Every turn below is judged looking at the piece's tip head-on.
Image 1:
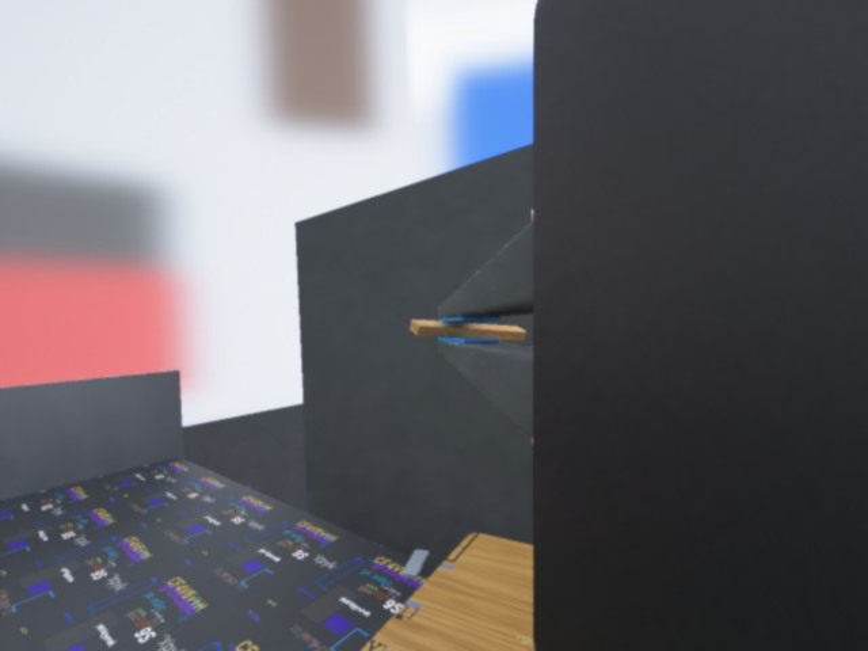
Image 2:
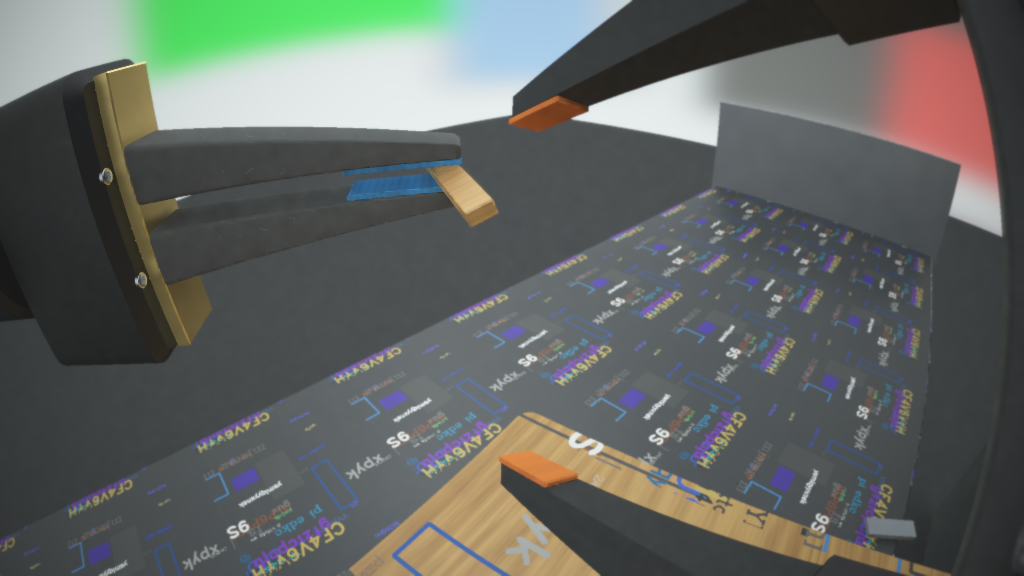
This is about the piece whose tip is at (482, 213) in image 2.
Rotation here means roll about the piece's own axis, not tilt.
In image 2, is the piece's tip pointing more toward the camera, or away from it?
toward
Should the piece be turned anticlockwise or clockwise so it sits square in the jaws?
clockwise
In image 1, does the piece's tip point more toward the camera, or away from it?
away
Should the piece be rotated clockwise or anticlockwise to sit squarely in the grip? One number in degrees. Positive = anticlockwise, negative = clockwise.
-19.4
